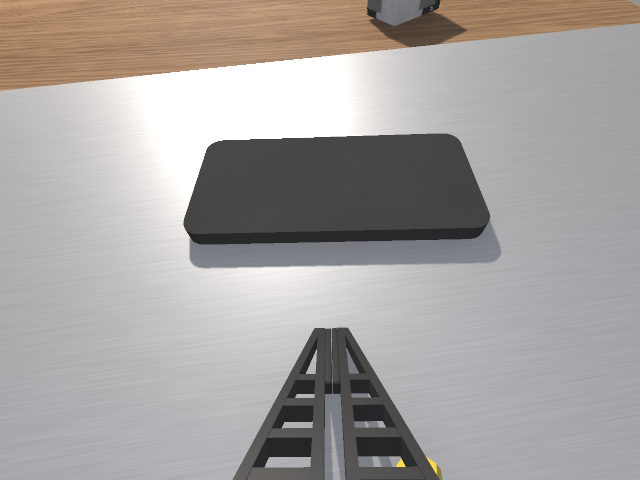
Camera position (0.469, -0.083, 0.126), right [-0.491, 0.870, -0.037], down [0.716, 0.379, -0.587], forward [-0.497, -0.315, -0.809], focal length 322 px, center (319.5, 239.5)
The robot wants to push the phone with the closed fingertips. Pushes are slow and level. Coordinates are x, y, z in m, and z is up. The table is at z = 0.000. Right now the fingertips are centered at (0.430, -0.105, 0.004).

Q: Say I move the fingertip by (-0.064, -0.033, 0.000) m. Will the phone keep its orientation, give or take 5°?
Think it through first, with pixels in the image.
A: The push goes from (331, 332) to (333, 197).
In the image, it goes mostly up.
The center of mass is at (333, 184).
The push's line passes through the center of mass.
Pushing up, through the center of mass, slides it with almost no turn.
Answer: Yes
